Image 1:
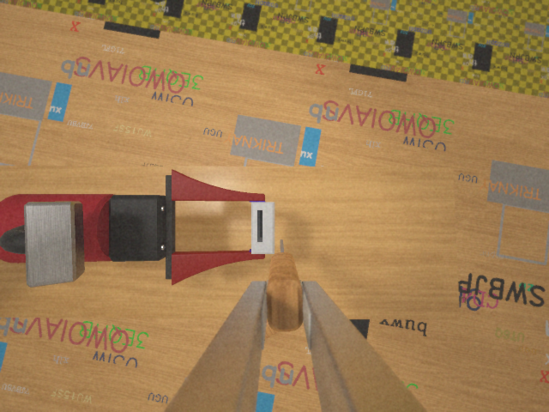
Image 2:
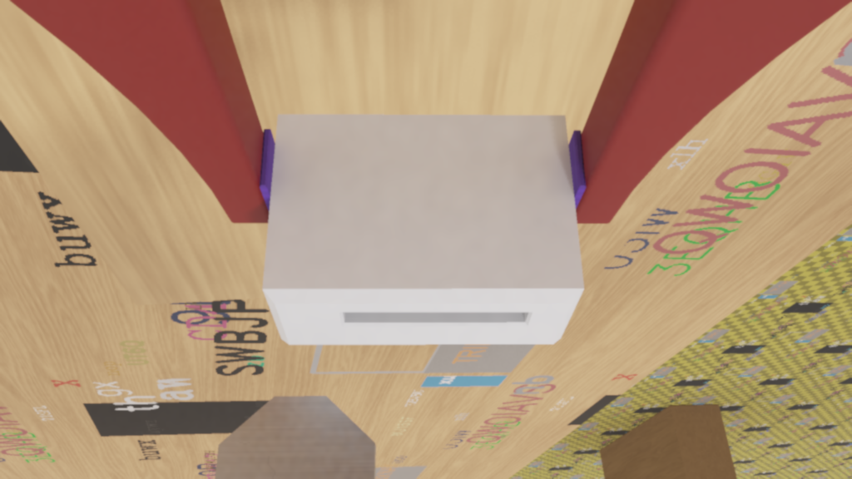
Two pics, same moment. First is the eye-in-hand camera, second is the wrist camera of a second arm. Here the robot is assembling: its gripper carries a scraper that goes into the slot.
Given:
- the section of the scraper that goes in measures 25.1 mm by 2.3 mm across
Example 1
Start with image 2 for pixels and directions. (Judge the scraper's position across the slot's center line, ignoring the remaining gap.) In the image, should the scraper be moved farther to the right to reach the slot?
Yes
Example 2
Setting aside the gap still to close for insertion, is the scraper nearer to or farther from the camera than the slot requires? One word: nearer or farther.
farther
